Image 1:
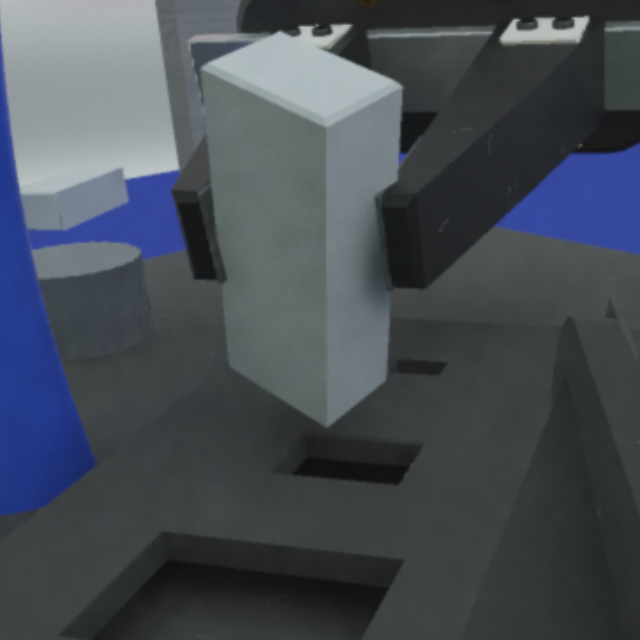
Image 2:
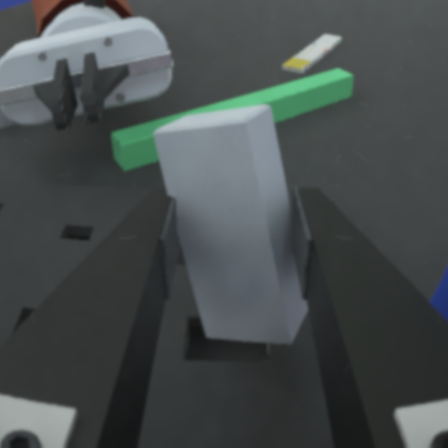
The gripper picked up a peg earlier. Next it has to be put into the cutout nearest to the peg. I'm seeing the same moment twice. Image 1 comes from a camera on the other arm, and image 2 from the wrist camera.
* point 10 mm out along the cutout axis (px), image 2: [227, 318]
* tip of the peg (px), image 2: [259, 325]
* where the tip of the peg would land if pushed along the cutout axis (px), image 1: [314, 440]
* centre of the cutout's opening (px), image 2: [227, 337]
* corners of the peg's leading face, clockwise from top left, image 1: [235, 369], [290, 331], [380, 383], [326, 426]
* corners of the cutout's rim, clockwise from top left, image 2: [188, 316], [266, 316], [269, 359], [184, 359]
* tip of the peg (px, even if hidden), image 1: [307, 376]
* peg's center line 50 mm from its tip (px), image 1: [303, 145]
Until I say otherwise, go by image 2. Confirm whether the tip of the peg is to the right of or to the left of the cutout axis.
right
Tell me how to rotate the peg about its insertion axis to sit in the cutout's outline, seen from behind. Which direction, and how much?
Counterclockwise, 21 degrees
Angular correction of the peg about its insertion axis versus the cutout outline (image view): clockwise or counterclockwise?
counterclockwise
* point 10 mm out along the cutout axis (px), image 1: [344, 409]
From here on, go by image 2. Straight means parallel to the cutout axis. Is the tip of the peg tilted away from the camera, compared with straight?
No
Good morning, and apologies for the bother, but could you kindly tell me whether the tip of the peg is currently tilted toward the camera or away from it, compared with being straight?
Toward
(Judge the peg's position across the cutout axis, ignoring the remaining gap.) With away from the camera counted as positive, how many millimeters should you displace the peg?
5.3 mm
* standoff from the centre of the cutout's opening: 13.9 mm
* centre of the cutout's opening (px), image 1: [348, 456]
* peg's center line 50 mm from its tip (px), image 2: [222, 163]
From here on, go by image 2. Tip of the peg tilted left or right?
Right
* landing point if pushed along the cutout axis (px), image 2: [257, 351]
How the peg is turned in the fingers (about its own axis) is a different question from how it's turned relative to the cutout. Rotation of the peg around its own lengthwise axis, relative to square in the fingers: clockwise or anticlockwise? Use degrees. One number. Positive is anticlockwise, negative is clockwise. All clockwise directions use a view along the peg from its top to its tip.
-23
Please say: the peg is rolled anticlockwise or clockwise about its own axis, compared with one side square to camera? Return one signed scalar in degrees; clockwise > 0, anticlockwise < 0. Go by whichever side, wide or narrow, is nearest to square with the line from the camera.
28
